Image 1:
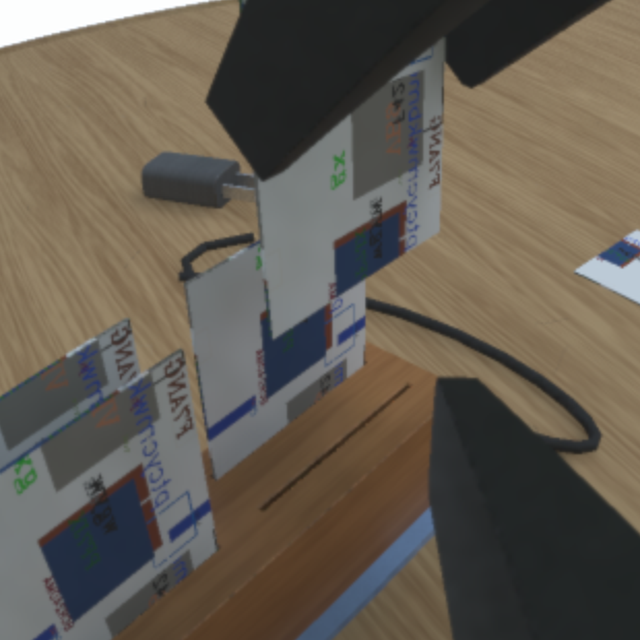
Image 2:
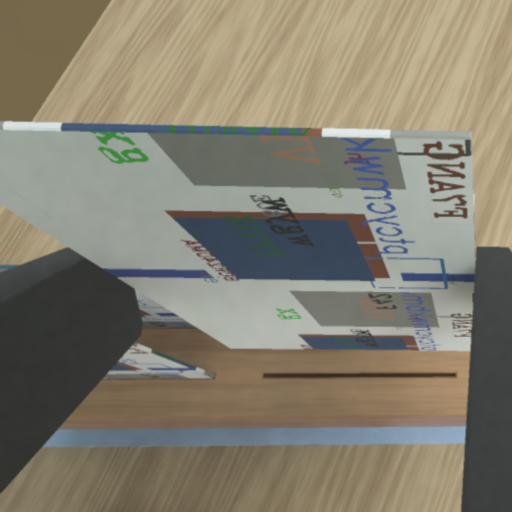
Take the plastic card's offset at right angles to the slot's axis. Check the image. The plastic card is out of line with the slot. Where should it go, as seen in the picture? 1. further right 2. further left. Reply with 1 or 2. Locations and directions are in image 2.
2
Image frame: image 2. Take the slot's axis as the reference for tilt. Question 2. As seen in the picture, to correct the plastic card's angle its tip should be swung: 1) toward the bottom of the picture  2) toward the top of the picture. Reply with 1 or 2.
2
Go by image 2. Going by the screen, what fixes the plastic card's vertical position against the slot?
Bring it higher
